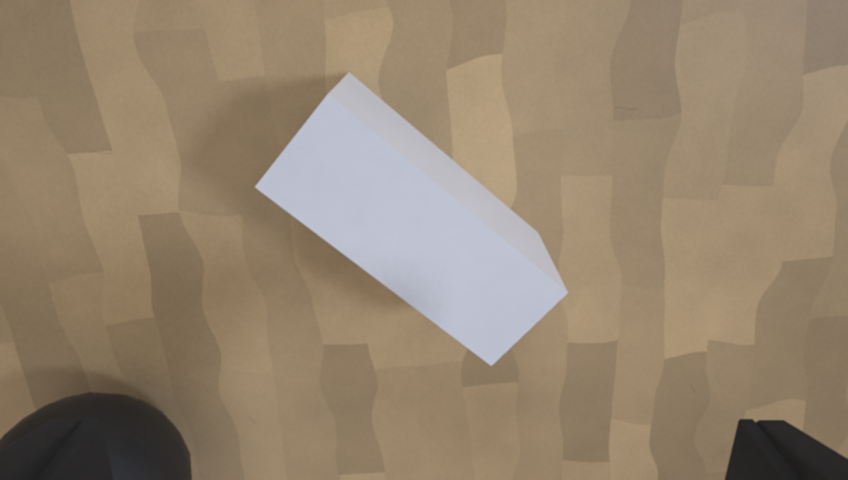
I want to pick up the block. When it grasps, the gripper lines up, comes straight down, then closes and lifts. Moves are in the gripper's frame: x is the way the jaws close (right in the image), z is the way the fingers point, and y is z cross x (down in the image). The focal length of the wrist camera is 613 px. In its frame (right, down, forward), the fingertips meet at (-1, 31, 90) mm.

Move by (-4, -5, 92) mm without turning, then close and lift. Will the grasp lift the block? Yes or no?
Yes

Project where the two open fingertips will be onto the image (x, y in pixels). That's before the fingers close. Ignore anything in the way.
(247, 214) and (568, 216)

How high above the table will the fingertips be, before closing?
13 mm

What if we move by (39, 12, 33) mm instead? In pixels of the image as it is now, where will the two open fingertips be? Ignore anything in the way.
(387, 388) and (831, 389)

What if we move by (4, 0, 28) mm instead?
(199, 348) and (679, 349)
